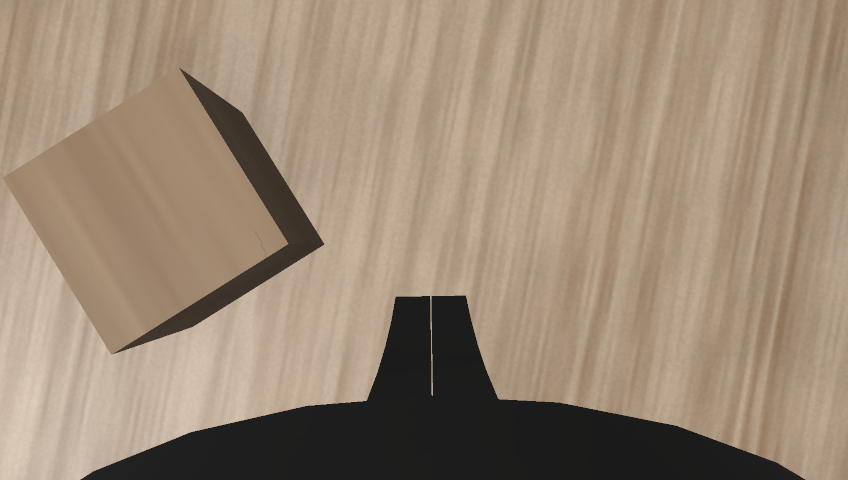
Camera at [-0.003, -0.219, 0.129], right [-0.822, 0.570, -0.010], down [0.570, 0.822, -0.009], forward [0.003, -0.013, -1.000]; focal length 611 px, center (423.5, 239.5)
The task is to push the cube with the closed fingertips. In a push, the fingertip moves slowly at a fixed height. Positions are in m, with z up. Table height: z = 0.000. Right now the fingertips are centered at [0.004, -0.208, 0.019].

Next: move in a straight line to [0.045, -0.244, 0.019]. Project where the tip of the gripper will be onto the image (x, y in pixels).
[131, 283]

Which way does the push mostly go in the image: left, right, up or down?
left

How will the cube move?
It slides, and turns clockwise by about 30° (seen from above).

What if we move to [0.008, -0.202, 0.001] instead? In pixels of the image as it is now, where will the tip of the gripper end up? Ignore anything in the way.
[432, 340]

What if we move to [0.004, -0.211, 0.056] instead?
[422, 335]
